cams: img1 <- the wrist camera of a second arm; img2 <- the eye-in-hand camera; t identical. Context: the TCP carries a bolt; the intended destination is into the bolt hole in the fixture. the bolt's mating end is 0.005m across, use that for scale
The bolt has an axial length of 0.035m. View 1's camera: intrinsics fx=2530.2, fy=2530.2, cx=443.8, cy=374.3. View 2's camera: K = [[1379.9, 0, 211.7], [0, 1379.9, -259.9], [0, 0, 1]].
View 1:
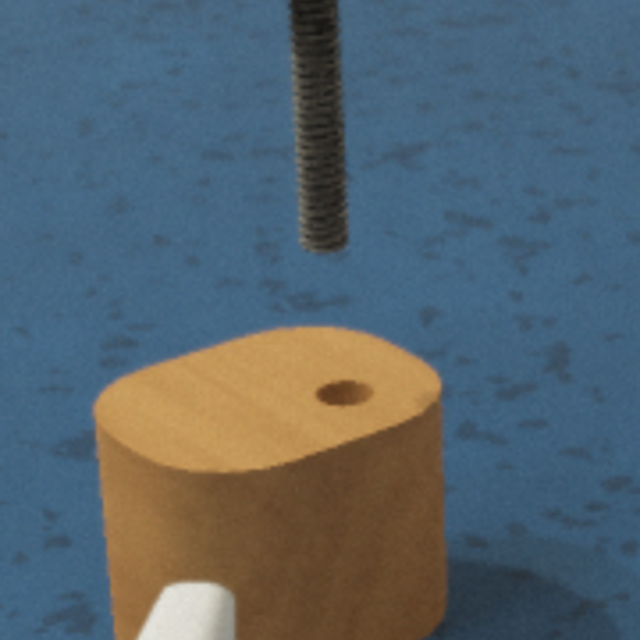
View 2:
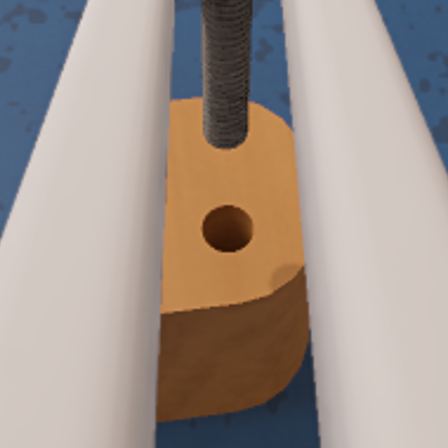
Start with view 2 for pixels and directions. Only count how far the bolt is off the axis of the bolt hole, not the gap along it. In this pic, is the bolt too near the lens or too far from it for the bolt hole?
Too far
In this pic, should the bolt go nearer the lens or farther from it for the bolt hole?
Nearer
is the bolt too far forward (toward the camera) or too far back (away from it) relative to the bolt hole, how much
too far back, 2 mm
